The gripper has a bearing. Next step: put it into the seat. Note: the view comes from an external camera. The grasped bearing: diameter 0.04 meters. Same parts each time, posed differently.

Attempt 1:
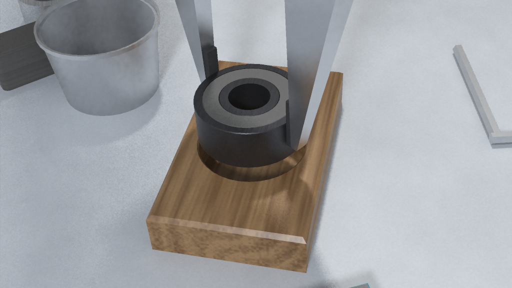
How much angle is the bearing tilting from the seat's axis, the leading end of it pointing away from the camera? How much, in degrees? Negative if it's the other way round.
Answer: 0
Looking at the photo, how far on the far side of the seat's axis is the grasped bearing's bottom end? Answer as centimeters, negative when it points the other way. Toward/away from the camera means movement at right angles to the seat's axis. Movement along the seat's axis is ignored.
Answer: 0.00
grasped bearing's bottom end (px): x=251, y=129
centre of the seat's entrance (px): x=252, y=142
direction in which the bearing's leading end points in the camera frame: [0.04, 0.74, 0.68]

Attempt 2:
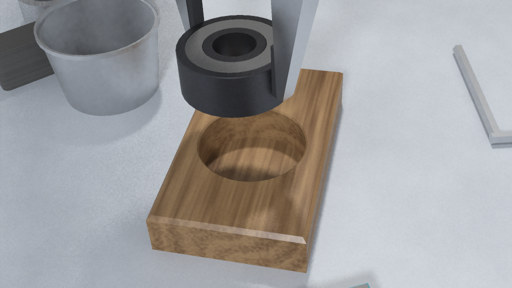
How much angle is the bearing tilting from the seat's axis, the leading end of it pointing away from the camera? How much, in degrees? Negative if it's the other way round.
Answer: -2
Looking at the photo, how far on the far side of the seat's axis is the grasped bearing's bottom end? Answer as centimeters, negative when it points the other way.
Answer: +0.15
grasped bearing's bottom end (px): x=237, y=82
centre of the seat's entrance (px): x=252, y=142
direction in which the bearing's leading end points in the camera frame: [0.04, 0.76, 0.64]

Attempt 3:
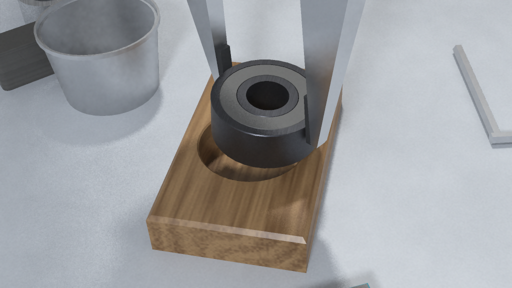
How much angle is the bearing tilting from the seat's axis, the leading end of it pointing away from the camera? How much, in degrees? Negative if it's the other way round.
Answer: +4
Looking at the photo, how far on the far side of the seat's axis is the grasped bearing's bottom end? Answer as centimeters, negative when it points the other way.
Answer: -0.27
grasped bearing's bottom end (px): x=265, y=127
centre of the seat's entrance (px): x=252, y=142
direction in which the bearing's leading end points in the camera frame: [-0.03, 0.69, 0.72]

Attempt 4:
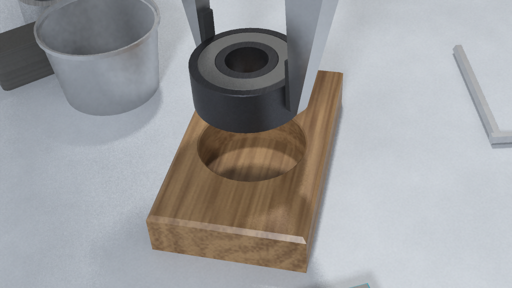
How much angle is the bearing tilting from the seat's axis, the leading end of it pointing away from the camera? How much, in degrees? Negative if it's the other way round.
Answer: 0
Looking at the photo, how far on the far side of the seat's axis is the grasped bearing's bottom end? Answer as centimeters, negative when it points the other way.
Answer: +0.01
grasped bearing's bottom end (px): x=249, y=96
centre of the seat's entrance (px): x=252, y=142
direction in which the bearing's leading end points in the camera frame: [0.05, 0.74, 0.67]

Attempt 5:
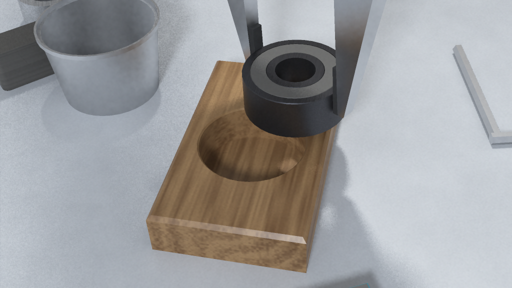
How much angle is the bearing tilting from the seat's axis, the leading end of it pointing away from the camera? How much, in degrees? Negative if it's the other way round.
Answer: 0
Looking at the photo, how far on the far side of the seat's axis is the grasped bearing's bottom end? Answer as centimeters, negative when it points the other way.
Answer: +1.48
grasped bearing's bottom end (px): x=295, y=102
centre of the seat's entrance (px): x=252, y=142
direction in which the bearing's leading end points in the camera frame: [0.04, 0.73, 0.68]

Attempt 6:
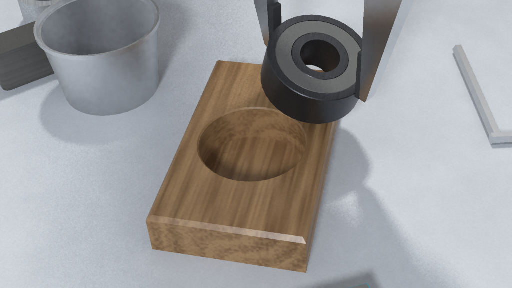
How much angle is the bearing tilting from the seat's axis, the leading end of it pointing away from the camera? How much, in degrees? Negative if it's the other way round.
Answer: +17
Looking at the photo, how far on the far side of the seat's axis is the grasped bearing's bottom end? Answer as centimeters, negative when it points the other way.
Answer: +2.33
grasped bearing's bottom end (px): x=310, y=80
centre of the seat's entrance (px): x=252, y=142
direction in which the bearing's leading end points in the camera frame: [-0.15, 0.50, 0.85]

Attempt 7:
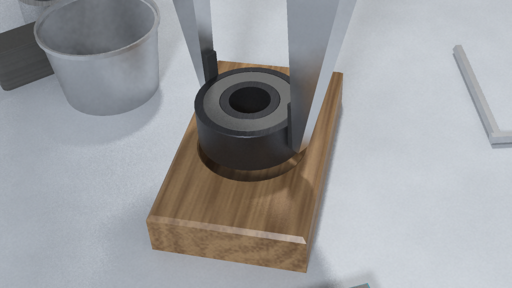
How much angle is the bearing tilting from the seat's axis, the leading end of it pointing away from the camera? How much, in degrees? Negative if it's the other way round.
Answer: 0
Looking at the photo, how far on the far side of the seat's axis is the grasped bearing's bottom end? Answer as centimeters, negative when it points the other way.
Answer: +0.01
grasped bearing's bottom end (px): x=251, y=133
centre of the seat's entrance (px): x=252, y=142
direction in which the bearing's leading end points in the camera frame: [0.04, 0.74, 0.68]

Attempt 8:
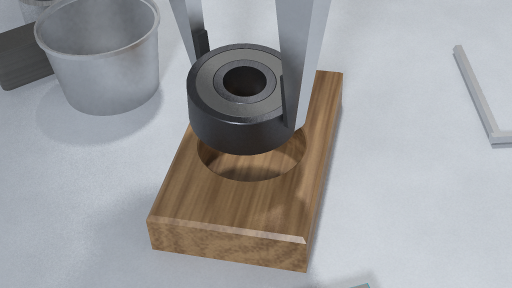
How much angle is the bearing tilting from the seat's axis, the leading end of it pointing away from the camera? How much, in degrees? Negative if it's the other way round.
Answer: +7
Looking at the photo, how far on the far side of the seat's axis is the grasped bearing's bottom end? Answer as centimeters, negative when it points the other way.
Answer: -0.19
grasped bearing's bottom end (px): x=244, y=113
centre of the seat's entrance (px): x=252, y=142
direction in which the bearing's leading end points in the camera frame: [-0.02, 0.66, 0.76]
